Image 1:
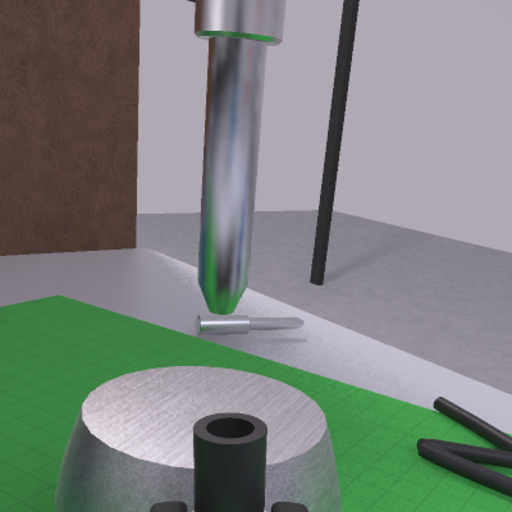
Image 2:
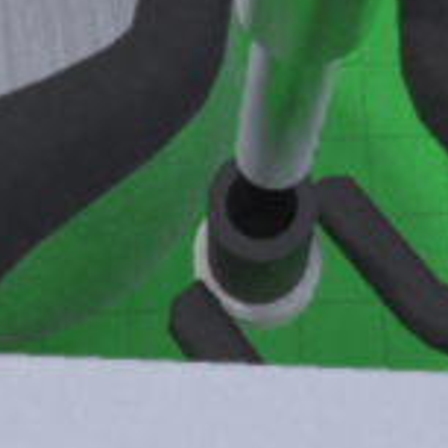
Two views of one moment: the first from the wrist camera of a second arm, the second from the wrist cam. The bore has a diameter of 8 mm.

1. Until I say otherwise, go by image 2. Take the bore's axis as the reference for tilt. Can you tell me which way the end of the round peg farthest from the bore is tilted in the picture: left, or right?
Right
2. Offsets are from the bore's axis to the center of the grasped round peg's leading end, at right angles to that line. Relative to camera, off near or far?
Near
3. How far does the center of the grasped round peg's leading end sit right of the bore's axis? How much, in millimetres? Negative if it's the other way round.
0.6
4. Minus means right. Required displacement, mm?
0.6 mm
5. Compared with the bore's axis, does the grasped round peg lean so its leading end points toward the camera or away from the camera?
toward
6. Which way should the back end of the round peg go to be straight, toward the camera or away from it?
Toward the camera, by 2°.
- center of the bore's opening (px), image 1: (230,427)
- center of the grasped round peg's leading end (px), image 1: (221,311)
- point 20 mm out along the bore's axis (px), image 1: (231,310)
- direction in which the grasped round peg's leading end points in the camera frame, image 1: [-0.08, 0.92, 0.39]
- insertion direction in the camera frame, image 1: [-0.03, 0.92, 0.39]
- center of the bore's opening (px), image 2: (262,202)
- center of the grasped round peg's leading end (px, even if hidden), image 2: (271,167)
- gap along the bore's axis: 20.5 mm
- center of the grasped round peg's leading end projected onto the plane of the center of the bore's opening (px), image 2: (265,231)
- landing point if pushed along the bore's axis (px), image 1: (220,434)
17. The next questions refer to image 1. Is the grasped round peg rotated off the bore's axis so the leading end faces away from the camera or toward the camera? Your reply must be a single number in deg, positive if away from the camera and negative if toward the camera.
0
